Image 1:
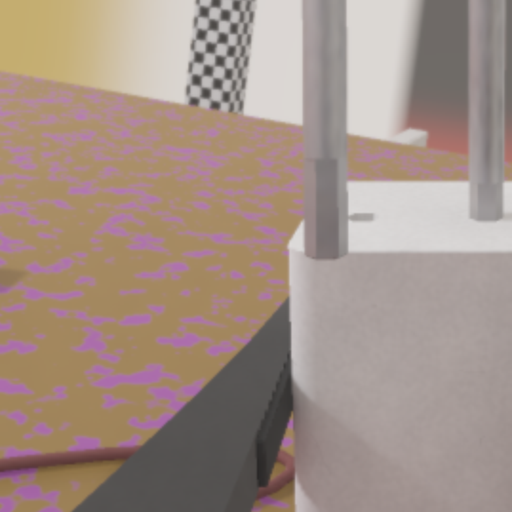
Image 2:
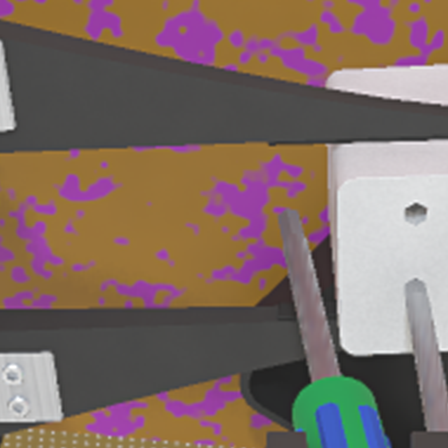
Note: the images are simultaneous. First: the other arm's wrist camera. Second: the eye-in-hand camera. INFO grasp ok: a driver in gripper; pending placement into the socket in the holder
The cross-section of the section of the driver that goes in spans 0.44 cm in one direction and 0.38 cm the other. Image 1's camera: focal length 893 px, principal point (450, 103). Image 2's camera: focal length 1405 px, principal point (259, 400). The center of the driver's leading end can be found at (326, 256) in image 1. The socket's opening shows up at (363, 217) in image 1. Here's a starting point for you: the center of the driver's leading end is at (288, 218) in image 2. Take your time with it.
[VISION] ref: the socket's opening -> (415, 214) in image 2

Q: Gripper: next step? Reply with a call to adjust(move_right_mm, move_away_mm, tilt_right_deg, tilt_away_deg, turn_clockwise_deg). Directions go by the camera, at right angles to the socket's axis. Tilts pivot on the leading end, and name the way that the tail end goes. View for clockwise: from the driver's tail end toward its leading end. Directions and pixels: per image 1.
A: adjust(4.2, 22.4, -1, -5, 11)
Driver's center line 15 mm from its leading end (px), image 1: (325, 106)
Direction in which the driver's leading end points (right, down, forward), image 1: [0.00, 1.00, 0.05]
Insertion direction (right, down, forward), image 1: [0.00, 0.99, 0.14]
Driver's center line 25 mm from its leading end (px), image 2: (305, 287)
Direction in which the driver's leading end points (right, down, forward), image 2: [-0.09, -0.56, 0.82]
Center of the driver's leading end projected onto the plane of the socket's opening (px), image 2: (288, 212)
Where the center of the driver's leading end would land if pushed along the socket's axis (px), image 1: (326, 277)
